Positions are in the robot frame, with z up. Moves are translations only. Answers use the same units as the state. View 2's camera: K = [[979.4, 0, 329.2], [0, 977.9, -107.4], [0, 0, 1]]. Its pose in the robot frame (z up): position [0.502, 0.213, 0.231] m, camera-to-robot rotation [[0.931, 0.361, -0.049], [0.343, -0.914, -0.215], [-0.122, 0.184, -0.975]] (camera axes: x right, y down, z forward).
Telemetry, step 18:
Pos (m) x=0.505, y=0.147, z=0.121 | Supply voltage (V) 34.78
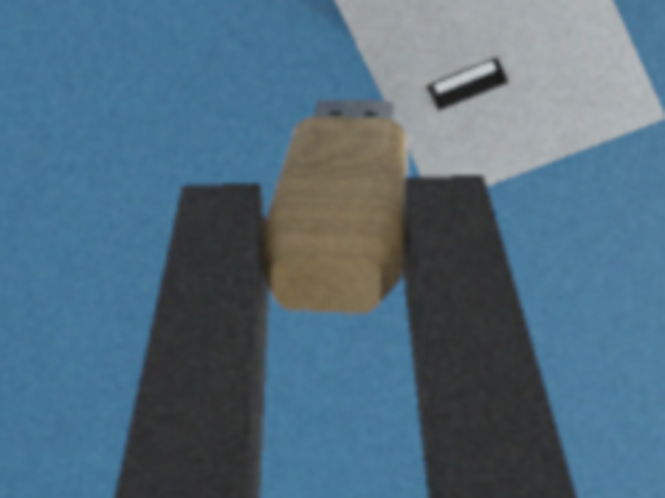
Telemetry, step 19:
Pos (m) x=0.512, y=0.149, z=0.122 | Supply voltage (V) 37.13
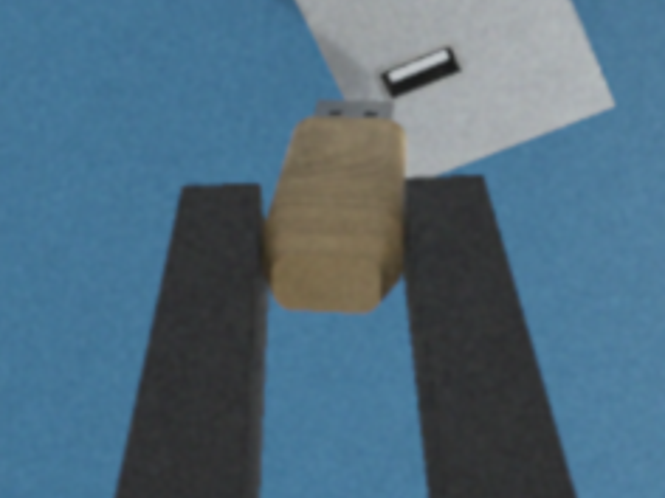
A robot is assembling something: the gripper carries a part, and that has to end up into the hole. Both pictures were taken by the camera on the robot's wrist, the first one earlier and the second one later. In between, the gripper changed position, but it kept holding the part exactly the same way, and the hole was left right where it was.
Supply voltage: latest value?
37.13 V
